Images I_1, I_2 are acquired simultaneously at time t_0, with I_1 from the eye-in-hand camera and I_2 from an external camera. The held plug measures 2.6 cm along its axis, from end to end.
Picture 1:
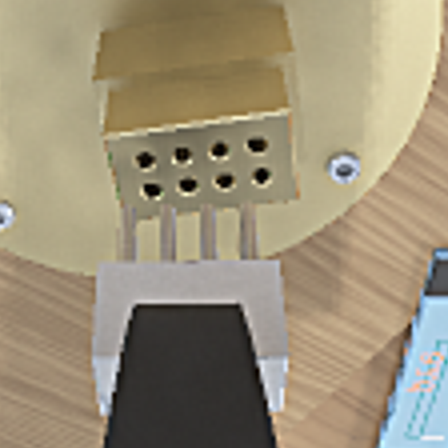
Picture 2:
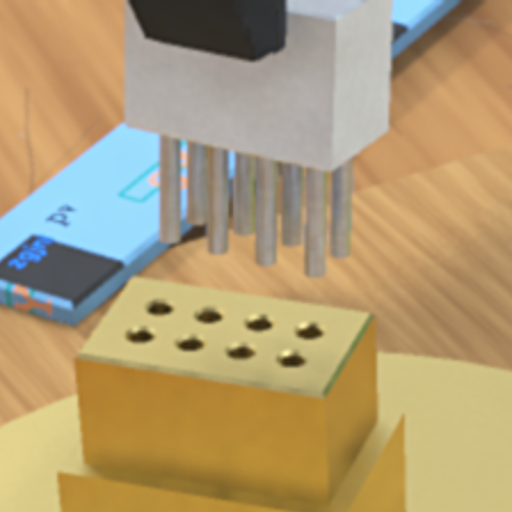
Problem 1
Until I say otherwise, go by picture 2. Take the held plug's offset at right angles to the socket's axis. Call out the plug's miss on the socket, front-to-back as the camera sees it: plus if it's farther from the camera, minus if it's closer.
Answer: +0.9 mm
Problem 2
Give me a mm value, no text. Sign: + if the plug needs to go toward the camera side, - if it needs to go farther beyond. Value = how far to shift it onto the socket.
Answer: 0.9
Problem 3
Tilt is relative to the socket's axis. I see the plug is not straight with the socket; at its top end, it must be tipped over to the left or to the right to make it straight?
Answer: It must be tipped to the left.
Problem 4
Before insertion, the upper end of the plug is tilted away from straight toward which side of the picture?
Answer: Right
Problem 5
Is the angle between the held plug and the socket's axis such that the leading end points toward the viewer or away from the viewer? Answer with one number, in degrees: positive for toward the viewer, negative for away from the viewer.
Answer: 7
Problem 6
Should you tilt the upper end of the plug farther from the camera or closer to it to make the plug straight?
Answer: closer
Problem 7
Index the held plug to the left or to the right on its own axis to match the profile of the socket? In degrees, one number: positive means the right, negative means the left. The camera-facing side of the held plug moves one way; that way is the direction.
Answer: 8
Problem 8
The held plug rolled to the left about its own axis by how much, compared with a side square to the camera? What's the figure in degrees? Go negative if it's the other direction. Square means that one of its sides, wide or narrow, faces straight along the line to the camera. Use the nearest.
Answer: 28
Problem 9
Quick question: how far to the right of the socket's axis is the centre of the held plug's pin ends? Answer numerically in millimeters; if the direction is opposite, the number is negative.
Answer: 3.2
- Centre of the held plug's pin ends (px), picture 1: (187, 222)
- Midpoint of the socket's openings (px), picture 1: (204, 169)
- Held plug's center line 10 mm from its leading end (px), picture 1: (188, 281)
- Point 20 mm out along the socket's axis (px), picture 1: (207, 265)
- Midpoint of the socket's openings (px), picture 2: (225, 332)
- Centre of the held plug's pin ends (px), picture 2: (254, 246)
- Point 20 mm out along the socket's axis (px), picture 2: (214, 145)
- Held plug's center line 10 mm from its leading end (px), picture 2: (256, 145)
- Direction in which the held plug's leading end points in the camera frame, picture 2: [-0.02, 0.86, 0.52]
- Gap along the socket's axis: 8.6 mm
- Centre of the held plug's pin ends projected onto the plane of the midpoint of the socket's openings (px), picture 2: (258, 325)
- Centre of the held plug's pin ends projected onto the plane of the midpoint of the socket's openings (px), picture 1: (187, 184)
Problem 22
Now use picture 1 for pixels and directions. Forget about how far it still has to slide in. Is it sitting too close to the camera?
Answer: No
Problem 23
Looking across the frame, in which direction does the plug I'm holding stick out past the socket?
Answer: To the left.
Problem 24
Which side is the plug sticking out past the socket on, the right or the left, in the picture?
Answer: left
